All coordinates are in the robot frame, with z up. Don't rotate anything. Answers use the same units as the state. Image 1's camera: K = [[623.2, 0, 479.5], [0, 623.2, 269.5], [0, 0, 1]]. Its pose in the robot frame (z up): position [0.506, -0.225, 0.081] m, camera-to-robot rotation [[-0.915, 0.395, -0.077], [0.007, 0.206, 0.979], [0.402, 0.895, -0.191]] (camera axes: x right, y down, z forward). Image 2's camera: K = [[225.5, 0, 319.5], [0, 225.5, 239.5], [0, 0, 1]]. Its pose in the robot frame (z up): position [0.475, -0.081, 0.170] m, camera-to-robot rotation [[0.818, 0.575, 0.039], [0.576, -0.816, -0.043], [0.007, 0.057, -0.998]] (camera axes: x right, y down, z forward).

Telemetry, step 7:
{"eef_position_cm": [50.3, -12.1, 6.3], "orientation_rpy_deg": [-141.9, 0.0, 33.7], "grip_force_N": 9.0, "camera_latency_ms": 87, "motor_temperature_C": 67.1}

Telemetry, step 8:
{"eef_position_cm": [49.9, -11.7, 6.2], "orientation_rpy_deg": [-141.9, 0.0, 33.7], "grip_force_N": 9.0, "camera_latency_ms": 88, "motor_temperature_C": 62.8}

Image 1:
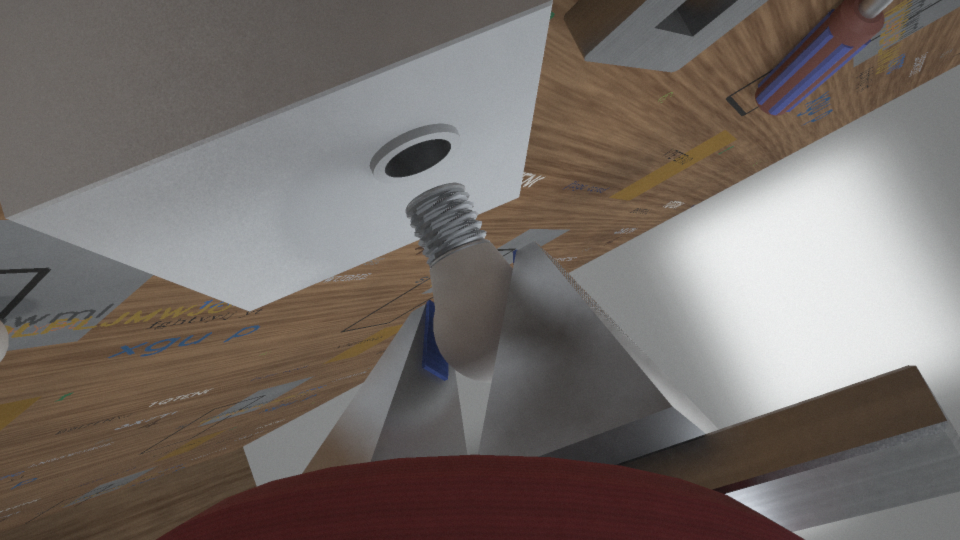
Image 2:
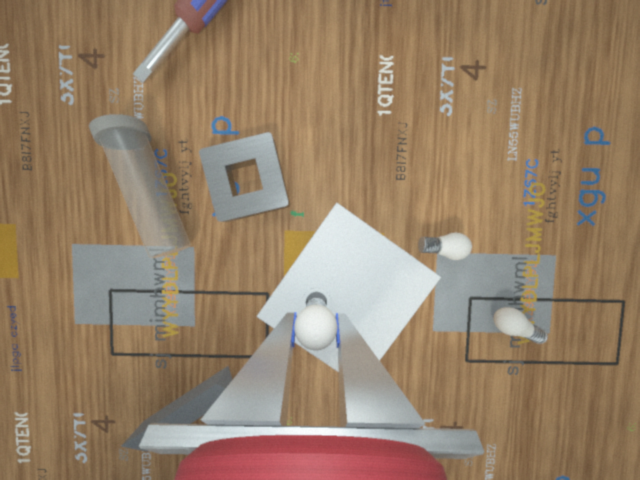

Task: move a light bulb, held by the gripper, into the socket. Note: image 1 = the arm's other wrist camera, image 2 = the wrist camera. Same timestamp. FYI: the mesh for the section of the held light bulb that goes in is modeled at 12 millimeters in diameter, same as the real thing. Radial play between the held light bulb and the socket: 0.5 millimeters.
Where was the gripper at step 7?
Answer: [50.3, -12.1, 6.3]
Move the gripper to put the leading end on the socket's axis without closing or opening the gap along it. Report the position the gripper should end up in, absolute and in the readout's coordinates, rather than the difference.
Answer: [49.9, -11.7, 6.2]
